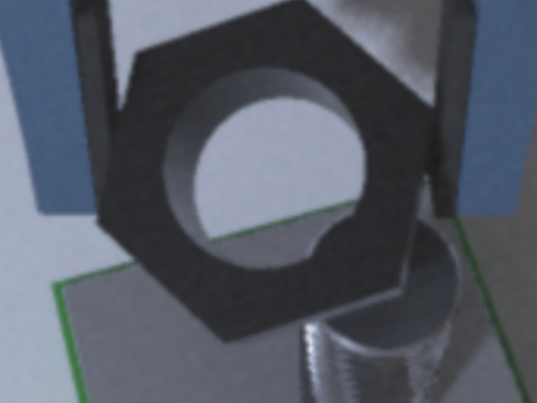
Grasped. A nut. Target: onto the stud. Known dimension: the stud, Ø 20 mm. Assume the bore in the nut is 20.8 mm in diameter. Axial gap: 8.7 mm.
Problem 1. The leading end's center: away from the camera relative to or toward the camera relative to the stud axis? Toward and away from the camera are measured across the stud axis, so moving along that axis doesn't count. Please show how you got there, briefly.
Leading end at (282, 186), stud at (382, 276)
Gap along the axis ≈ 8.7 mm
Pushed straight on, it lands at (283, 217)
Its miss has a component of 53.5 px away from the camera
Scale that way ≈ 7.64 px/mm
Offset = 53.5 / 7.64 = 7.0 mm
Answer: away

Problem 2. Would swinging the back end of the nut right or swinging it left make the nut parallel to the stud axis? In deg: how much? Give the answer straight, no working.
right, 5°

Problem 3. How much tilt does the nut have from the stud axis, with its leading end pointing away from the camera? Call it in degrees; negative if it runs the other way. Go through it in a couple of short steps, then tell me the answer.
Leading end at (282, 186)
10 mm back along its center line: (271, 175)
If it were straight, that would be at (281, 147)
The difference has a component of 26.8 px toward the camera
At about 8.25 px/mm, that's 26.8 / 8.25 = 3.2 mm
Its back end leans asin(3.2 / 10) = 19° that way, so its leading end points away from the camera
Answer: 19

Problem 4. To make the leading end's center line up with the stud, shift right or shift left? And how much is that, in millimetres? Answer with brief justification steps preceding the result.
Leading end at (282, 186), stud at (382, 276)
Gap along the axis ≈ 8.7 mm
Pushed straight on, it lands at (283, 217)
Its miss has a component of 101.7 px left
Scale that way ≈ 8.29 px/mm
Offset = 101.7 / 8.29 = 12.3 mm
Answer: right, 12.3 mm

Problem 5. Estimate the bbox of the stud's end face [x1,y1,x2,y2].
[307, 208, 458, 349]

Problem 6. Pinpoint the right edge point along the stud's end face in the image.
(458, 281)

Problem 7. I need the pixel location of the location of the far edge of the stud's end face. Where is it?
(384, 208)

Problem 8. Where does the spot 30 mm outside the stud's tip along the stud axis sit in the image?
(399, 164)

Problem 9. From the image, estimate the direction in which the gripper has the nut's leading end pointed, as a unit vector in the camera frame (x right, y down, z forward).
[0.11, 0.12, 0.99]

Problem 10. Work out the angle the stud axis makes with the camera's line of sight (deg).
22°

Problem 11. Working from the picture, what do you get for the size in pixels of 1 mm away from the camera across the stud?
7.8
